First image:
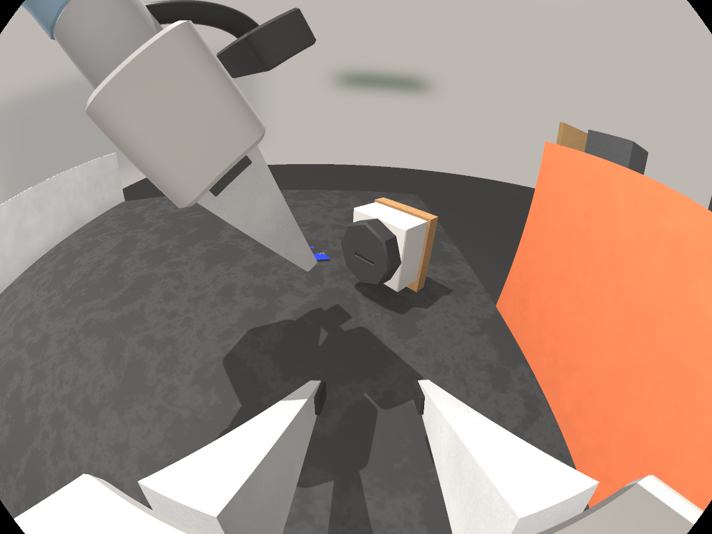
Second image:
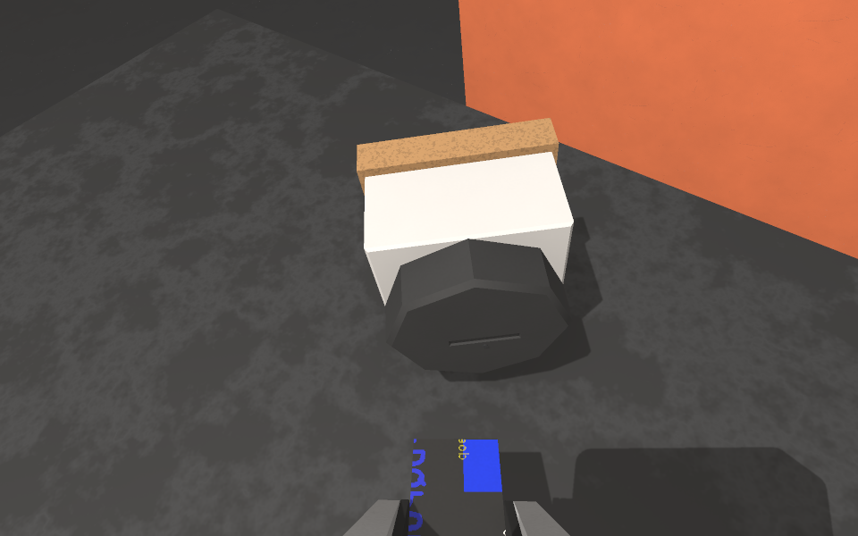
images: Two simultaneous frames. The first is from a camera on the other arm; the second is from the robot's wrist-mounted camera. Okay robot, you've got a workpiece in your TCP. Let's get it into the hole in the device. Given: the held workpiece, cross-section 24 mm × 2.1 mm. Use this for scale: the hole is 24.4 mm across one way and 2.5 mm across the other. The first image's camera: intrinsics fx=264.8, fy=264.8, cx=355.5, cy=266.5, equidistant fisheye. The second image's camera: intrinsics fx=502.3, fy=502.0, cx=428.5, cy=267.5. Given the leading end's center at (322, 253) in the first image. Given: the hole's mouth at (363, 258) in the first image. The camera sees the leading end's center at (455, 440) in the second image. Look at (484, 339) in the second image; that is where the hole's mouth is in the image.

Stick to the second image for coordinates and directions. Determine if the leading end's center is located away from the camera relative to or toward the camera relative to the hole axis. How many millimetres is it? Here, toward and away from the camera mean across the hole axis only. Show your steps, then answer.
The second image: leading end at (455, 440), hole at (484, 339)
The first image: leading end at (322, 253), hole at (363, 258)
Let g be the gap along the axis, d the offset away from the second image's camera, and s the offset to the right in the second image
s ≈ -13.1 mm
In the second image it looks 27.4 mm out along the axis: 0.89 g + 0.46 d + 0.02 s = 27.4
In the first image it looks -18.7 mm across the axis (down is positive): 0.76 d + 0.65 s = -18.7
Solving: g = 38.0 mm, d = -13.4 mm
Answer: Toward, 13.4 mm
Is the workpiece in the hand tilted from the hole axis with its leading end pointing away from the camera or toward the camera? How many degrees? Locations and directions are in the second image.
Away, 16°
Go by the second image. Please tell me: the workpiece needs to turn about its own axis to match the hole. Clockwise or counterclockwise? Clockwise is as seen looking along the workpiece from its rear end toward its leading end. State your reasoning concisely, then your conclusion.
Across its leading end, its midline runs from (414, 440) to (497, 440)
Matched to the hole, that would run from (414, 442) to (497, 438)
So it's rolled about 5° clockwise
Answer: Counterclockwise
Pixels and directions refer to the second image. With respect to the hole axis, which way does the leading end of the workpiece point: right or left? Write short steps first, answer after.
Leading end at (455, 440)
20 mm back along its center line: (456, 510)
If it were straight, that would be at (462, 516)
The difference has a component of 4.8 px left
At about 3.83 px/mm, that's 4.8 / 3.83 = 1.3 mm
Its rear end leans asin(1.3 / 20) = 4° that way, so its leading end points right
Answer: Right
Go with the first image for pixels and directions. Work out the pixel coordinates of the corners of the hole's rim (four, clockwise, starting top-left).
(354, 252), (373, 262), (373, 264), (354, 254)
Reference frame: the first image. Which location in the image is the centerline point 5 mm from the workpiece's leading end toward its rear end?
(318, 253)
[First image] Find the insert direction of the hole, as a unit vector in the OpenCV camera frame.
[0.72, -0.34, 0.61]
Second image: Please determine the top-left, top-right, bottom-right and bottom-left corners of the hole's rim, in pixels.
(450, 342), (519, 333), (519, 337), (450, 345)
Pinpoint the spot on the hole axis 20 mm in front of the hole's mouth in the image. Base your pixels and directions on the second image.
(492, 393)
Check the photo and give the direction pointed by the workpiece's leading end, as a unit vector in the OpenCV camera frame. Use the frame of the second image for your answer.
[0.03, -0.62, 0.78]
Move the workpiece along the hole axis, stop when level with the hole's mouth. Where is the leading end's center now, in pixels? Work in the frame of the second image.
(444, 325)
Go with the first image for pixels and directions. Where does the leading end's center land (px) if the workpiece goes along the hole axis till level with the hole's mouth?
(354, 241)
